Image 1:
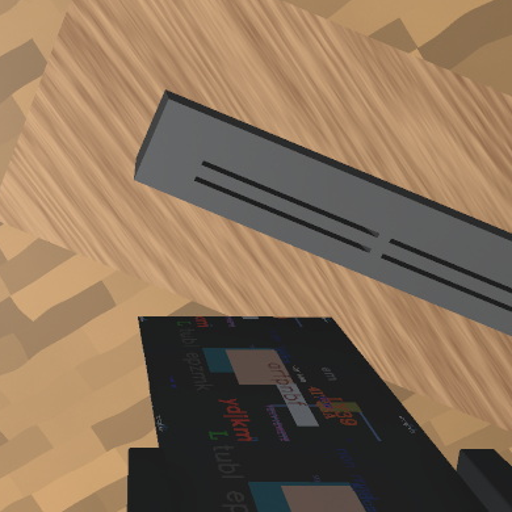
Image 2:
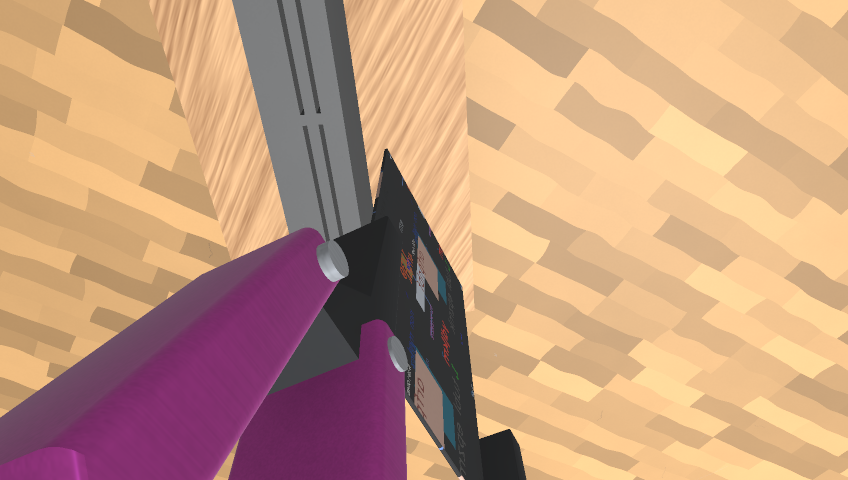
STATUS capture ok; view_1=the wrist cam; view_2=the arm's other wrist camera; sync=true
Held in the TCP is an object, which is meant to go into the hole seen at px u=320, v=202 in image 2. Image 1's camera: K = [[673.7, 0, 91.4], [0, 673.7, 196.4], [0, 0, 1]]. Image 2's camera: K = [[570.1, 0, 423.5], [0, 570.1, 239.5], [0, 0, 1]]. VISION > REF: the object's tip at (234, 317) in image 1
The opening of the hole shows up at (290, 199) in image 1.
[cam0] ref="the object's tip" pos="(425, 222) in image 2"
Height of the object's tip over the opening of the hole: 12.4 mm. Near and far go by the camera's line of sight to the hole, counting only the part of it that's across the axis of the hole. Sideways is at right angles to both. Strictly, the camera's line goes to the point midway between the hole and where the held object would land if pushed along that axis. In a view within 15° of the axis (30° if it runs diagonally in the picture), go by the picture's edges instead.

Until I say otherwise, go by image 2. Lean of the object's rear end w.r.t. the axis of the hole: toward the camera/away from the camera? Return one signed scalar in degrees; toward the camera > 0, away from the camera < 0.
5.0
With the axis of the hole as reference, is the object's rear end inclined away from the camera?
No
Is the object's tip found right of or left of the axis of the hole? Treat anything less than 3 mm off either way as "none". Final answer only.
Right
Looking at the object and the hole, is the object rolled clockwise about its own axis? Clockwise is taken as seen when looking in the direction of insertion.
No
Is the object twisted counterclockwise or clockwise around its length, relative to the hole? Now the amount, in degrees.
Counterclockwise, 21.6 degrees
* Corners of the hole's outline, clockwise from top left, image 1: (206, 161), (376, 232), (374, 236), (204, 166)
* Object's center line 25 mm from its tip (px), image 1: (256, 362)
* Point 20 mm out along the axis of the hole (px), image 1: (306, 217)
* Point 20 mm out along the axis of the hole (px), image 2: (310, 235)
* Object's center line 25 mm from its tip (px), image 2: (426, 261)
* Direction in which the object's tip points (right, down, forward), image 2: [0.00, -0.47, 0.88]
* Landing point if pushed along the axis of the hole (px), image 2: (425, 202)
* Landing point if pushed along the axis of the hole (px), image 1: (229, 301)
